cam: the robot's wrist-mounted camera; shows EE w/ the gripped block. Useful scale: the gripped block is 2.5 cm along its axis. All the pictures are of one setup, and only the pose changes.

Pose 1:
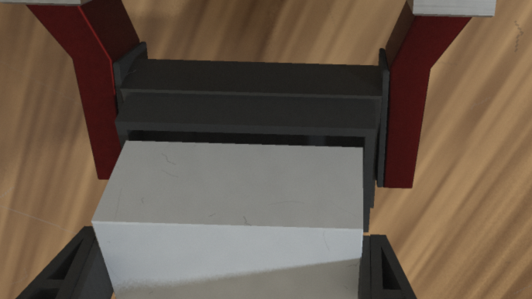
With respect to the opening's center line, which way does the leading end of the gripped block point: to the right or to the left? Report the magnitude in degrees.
0 deg
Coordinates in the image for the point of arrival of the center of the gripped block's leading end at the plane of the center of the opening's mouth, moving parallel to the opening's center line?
[250, 180]

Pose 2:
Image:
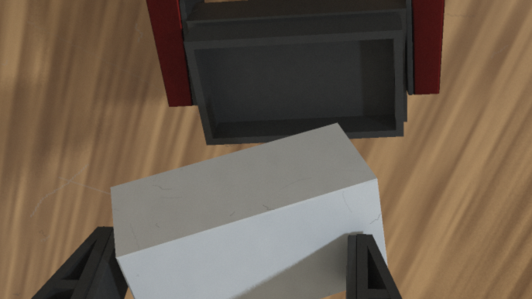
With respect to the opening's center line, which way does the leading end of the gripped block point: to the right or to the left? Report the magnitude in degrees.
19 deg left
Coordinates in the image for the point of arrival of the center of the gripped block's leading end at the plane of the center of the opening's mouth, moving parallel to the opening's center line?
[261, 116]

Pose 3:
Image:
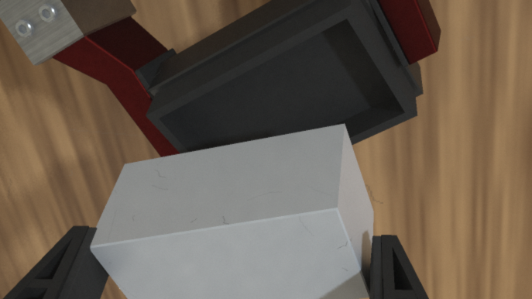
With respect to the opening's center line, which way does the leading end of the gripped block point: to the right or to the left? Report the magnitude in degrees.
1 deg right
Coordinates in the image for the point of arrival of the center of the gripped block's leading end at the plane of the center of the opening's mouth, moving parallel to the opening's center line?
[260, 146]

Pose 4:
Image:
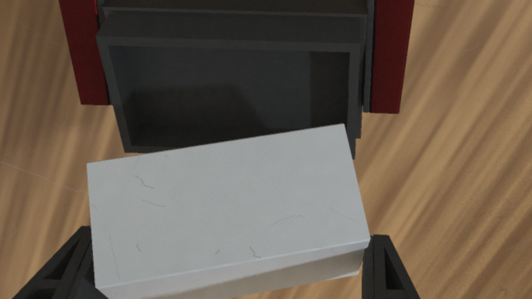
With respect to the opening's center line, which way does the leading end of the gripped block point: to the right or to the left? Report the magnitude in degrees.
20 deg left
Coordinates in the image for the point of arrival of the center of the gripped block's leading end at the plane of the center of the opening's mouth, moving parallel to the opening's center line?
[235, 124]

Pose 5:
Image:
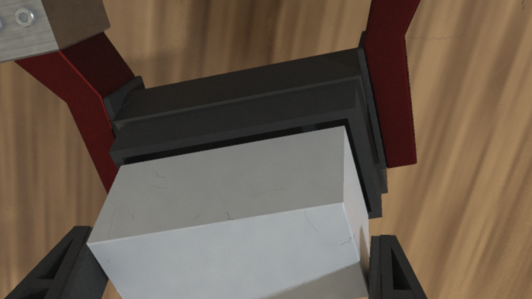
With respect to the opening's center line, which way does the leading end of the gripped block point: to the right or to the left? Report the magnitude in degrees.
0 deg
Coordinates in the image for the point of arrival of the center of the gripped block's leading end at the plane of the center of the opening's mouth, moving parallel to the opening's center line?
[249, 184]

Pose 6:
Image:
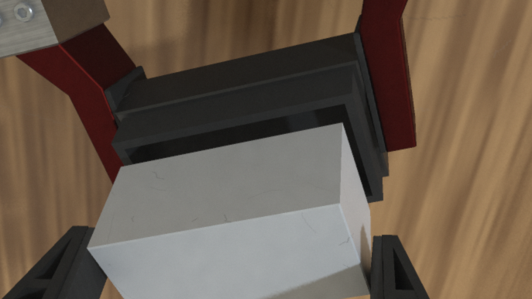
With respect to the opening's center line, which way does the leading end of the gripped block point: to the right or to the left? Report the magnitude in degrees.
0 deg
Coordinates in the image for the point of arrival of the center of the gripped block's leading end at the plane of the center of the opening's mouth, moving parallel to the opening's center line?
[251, 173]
